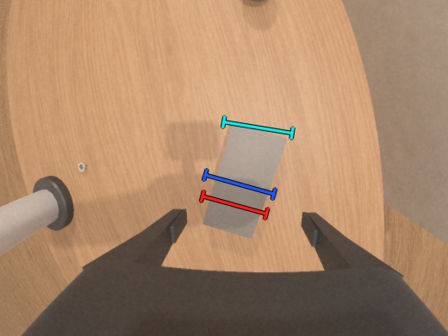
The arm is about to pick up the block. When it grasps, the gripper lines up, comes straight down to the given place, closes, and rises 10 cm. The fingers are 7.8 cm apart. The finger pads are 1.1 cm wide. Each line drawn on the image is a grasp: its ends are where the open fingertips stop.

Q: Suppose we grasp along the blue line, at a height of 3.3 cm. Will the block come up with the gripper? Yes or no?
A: Yes
